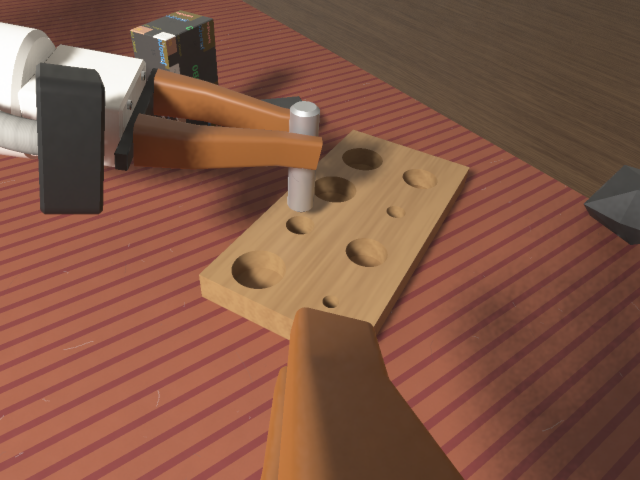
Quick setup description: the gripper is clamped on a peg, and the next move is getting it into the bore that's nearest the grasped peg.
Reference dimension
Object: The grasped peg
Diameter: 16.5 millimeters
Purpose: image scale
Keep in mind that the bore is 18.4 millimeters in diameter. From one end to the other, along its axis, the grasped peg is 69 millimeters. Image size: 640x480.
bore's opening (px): (300, 225)
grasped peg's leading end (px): (300, 206)
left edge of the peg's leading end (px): (290, 205)
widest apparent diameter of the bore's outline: 29 px
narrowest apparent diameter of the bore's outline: 18 px
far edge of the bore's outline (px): (300, 215)
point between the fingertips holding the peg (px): (317, 142)
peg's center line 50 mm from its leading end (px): (303, 136)
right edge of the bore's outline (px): (314, 225)
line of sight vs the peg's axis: 52°
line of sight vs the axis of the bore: 50°
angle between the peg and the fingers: 81°
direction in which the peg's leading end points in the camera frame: [-0.06, 0.75, 0.66]
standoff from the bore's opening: 9.3 mm
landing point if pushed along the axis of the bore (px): (299, 217)
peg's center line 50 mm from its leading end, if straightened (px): (303, 136)

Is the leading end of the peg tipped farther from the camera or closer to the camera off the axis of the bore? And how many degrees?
0°

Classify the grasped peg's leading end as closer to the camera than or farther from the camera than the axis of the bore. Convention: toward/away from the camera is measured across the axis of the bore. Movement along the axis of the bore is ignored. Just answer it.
farther

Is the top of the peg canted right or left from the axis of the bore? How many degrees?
0°
